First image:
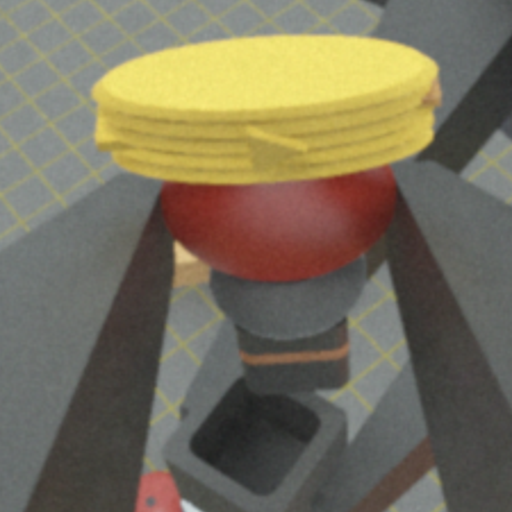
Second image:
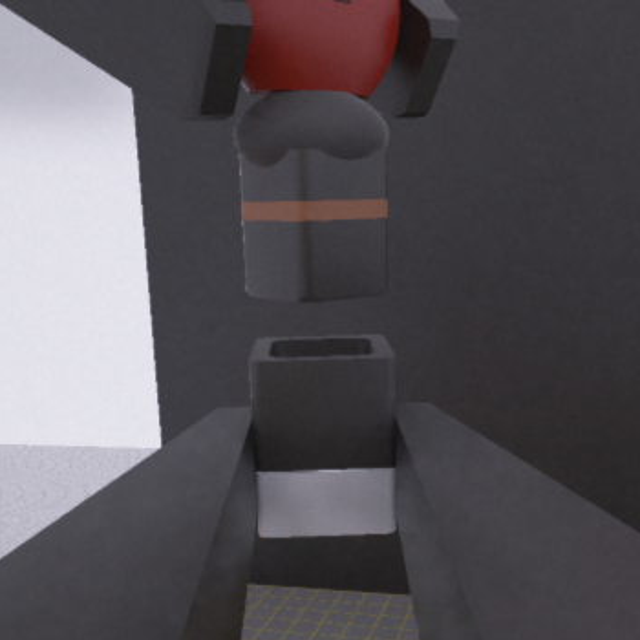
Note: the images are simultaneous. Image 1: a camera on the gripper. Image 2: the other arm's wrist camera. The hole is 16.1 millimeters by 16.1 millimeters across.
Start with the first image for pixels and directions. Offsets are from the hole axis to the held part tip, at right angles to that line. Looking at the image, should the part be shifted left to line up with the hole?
Yes

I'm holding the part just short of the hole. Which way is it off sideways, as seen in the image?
Right.

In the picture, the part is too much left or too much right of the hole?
Too much right

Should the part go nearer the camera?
Yes

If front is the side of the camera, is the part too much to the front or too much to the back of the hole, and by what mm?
Too much to the back, 8 mm.

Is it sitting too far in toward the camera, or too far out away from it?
Too far out away from it
